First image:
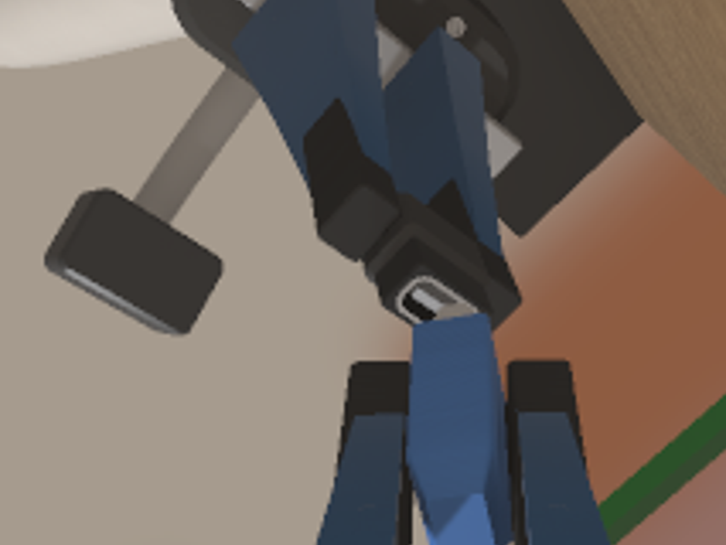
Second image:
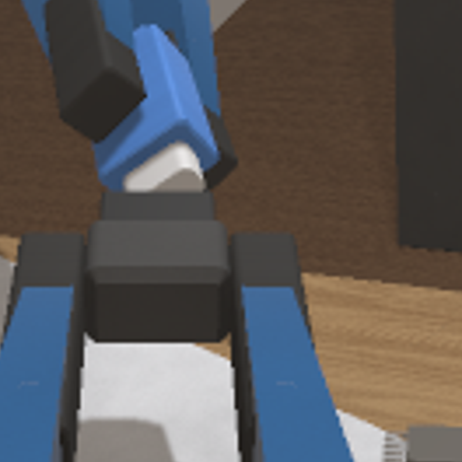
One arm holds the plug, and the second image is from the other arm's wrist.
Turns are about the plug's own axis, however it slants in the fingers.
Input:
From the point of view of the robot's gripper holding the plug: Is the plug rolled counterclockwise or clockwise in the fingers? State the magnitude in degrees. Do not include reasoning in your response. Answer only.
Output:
counterclockwise, 10 deg

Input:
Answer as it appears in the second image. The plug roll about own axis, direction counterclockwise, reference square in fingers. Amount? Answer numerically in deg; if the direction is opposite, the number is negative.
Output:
-10

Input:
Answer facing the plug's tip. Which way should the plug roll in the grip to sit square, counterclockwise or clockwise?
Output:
counterclockwise

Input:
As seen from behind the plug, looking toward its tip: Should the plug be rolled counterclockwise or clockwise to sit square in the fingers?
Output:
clockwise
